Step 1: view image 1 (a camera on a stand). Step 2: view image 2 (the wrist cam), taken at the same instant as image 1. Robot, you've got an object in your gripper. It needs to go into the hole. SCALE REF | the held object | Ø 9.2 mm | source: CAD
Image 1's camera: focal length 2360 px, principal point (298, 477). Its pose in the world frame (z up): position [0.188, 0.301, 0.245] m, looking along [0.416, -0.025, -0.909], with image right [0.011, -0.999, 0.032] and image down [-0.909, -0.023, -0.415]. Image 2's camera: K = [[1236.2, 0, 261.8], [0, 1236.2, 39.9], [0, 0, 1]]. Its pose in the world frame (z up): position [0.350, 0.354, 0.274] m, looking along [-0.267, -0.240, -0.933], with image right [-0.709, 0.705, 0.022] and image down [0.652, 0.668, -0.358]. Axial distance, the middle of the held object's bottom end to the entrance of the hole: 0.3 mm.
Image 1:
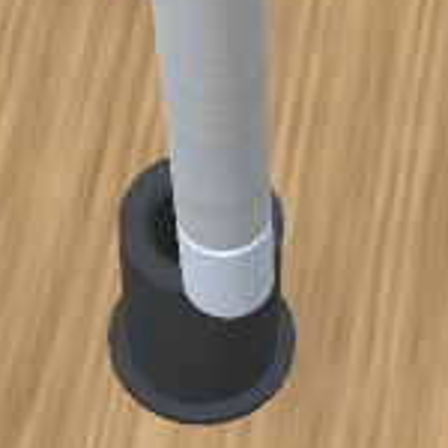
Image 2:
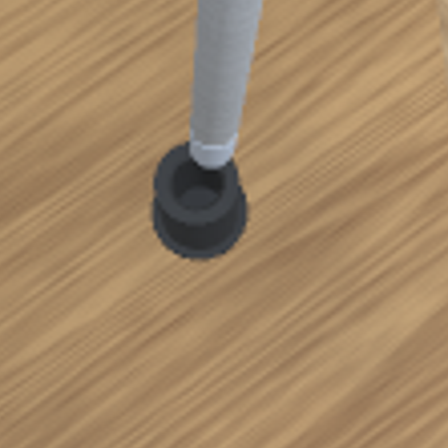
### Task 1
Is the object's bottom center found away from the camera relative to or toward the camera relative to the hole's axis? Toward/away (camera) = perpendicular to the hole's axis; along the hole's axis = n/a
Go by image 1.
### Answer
toward
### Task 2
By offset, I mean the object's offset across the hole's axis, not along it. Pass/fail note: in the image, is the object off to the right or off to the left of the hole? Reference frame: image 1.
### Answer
Off to the right
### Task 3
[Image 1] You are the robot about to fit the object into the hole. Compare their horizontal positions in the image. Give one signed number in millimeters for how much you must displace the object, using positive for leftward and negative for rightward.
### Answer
+2.9 mm
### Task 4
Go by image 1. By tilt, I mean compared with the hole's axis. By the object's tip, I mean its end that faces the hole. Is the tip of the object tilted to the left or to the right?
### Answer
The tip is tilted to the right.
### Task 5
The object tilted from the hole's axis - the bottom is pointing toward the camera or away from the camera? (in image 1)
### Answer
away
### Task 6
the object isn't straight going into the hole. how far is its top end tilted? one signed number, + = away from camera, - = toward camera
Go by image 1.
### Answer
-2°
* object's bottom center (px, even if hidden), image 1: (228, 281)
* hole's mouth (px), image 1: (200, 221)
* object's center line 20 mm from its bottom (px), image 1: (221, 182)
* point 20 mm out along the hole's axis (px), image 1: (199, 112)
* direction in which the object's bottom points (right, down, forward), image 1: [0.01, 0.38, 0.92]
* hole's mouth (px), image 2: (196, 181)
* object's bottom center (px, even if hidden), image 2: (211, 146)
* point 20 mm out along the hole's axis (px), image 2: (193, 154)
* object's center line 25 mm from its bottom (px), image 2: (216, 108)
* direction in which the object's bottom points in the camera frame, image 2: [-0.07, 0.35, 0.93]
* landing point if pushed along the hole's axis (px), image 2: (211, 147)
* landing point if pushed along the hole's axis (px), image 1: (228, 282)
